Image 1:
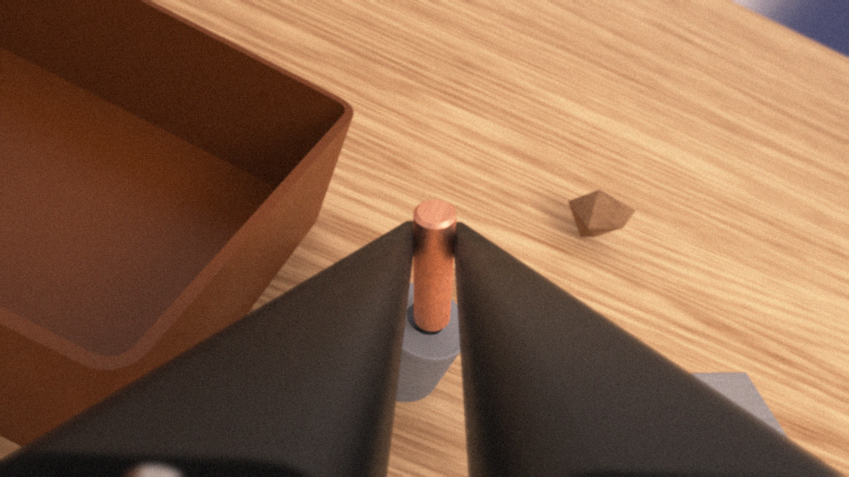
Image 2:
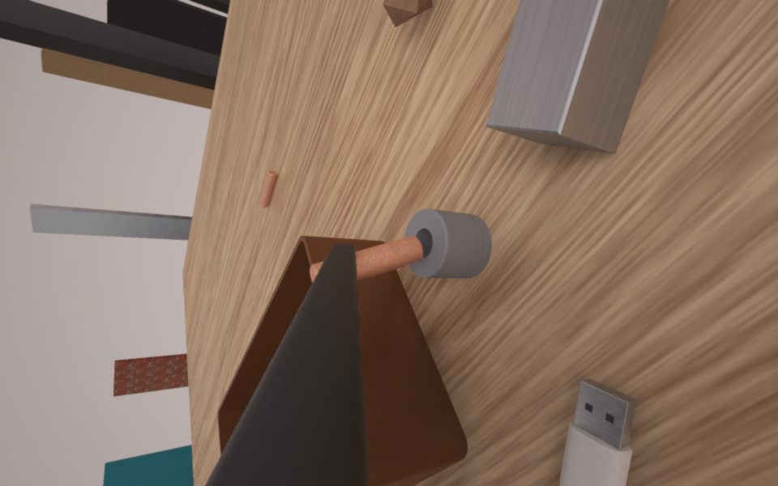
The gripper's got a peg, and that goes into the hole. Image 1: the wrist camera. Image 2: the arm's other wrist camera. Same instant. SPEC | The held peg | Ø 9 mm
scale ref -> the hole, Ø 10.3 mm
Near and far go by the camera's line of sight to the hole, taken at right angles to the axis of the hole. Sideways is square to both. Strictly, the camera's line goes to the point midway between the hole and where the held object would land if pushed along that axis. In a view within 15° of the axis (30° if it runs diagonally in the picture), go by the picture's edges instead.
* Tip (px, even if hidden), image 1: (431, 318)
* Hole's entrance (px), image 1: (425, 318)
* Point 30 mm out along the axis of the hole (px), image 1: (472, 240)
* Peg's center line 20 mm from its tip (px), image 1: (433, 264)
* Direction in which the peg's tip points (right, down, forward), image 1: [-0.01, 0.70, 0.71]
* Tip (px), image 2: (417, 247)
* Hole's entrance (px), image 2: (423, 243)
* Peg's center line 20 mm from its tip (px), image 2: (363, 264)
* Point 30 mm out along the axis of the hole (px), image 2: (346, 238)
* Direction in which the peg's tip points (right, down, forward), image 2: [0.88, -0.26, 0.39]
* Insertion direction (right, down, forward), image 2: [0.83, 0.05, 0.55]
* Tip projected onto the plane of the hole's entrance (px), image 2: (428, 248)
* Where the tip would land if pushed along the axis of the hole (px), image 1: (425, 328)
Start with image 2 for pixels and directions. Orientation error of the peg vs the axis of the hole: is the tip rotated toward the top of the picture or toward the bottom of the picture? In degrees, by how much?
18.2 degrees up
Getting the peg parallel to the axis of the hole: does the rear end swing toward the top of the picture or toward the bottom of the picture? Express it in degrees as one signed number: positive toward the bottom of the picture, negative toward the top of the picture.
-18.2
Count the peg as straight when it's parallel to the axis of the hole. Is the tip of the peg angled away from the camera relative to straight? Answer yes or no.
no
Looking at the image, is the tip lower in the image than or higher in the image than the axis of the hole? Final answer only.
Lower
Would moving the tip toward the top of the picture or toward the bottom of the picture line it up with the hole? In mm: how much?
1.7 mm up
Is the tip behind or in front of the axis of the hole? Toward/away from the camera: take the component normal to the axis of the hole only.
In front
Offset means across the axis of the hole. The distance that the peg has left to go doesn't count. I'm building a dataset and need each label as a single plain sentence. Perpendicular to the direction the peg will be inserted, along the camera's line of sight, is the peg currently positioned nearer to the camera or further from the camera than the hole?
It is positioned nearer to the camera.
